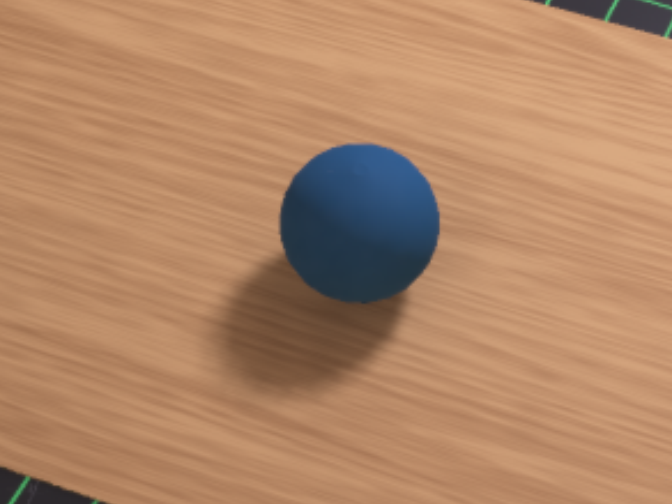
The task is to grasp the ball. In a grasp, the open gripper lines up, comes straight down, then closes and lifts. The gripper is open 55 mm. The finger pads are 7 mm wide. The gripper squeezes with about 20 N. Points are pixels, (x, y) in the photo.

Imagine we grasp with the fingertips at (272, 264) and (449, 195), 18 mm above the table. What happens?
It's held firmly, and lifts cleanly.
